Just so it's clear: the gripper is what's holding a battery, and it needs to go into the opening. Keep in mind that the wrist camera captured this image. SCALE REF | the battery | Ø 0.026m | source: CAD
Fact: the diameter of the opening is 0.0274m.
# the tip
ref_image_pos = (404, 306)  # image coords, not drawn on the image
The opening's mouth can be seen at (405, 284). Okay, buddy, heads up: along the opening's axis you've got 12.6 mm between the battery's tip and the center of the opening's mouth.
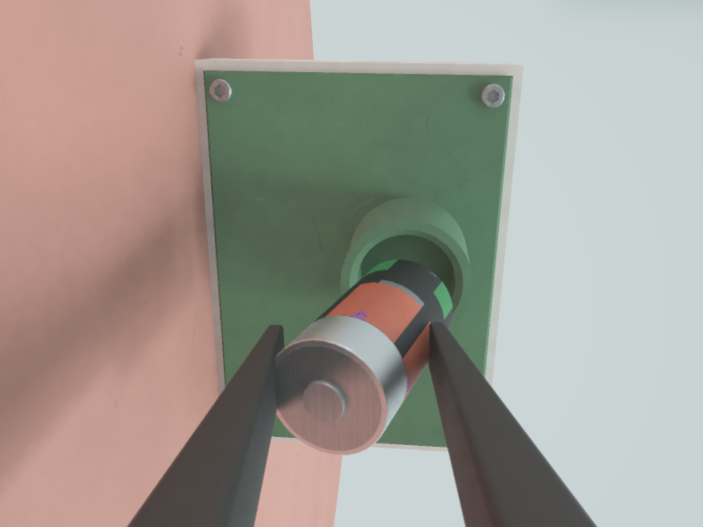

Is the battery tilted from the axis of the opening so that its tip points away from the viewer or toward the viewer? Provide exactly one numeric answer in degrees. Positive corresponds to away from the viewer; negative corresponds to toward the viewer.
-2
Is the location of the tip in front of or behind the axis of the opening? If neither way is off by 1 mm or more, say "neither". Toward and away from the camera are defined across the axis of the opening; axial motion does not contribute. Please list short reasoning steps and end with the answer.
Tip at (404, 306), opening at (405, 284)
Gap along the axis ≈ 12.6 mm
Pushed straight in, it lands at (405, 289)
Its miss has a component of 5.3 px away from the viewer
Scale that way ≈ 3.38 px/mm
Offset = 5.3 / 3.38 = 1.6 mm
So: Behind
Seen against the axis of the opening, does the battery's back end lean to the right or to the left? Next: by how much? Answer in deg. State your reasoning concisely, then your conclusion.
Tip at (404, 306)
50 mm back along its center line: (325, 399)
If it were straight, that would be at (397, 402)
The difference has a component of 73.2 px to the left
At about 5.15 px/mm, that's 73.2 / 5.15 = 14.2 mm
Its back end leans asin(14.2 / 50) = 16° that way, so its tip points to the right
So: 16 deg left
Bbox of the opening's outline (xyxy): [357, 236, 455, 329]
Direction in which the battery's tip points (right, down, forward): [0.37, -0.37, 0.85]
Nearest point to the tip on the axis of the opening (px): (404, 300)
